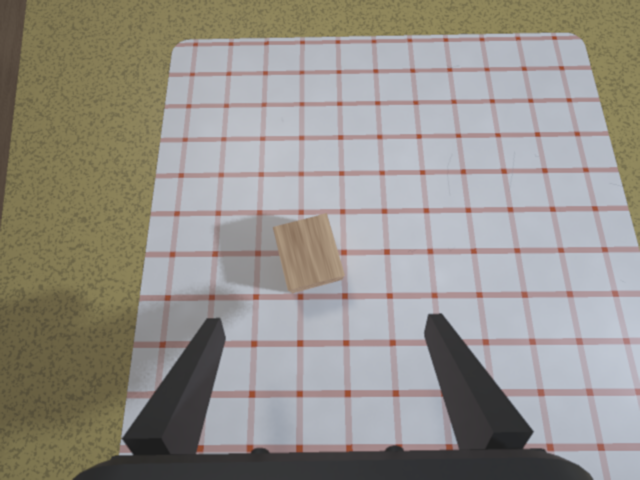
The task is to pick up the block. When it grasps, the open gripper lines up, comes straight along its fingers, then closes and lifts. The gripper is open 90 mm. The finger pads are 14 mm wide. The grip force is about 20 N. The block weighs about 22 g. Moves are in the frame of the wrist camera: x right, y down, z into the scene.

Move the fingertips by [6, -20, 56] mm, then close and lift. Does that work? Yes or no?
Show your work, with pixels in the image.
Open fingertips: [261, 270] and [404, 267]
Their height above the table: 14 mm
Way in: clear.
The fingers overlap it by 19 mm from their tips.
Width at the pads: 37 mm
Once gripped, the pads press on it about 10° from head-on.
Weight: about 22 g
Center of mass: [309, 254]
The pads can hold that.
Answer: Yes

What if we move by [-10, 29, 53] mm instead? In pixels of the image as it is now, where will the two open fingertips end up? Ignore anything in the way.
[234, 350] and [379, 347]

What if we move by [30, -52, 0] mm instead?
[290, 210] and [493, 206]

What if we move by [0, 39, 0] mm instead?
[223, 415] and [425, 412]
